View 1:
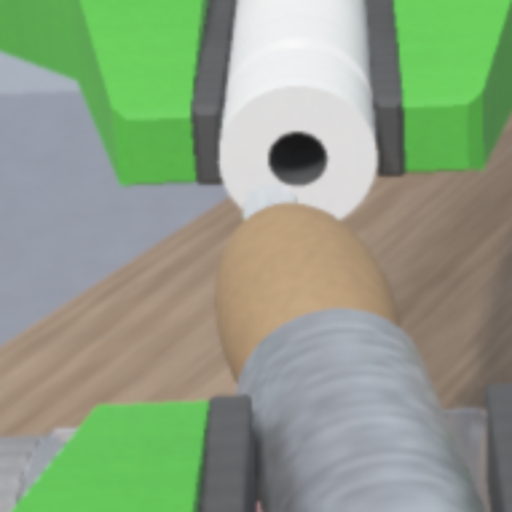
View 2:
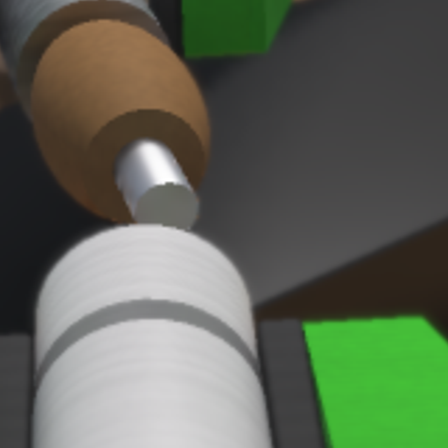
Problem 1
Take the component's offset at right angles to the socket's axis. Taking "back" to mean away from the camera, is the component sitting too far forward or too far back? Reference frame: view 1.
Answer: too far forward
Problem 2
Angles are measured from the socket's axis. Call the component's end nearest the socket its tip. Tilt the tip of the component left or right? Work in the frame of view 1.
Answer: Right
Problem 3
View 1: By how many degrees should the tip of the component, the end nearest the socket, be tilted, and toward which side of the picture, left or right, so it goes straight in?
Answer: 10° to the right
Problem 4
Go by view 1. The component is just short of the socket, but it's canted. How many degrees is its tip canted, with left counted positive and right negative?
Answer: +10°
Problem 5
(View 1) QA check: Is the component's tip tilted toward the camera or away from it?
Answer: The tip is tilted 2° toward the camera.
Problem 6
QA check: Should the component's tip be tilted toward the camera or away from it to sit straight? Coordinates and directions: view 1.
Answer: The tip should be tilted 2° away from the camera.
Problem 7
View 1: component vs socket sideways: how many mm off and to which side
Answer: 1.7 mm, left
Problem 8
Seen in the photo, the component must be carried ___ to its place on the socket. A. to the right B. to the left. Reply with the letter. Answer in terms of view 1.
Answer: A
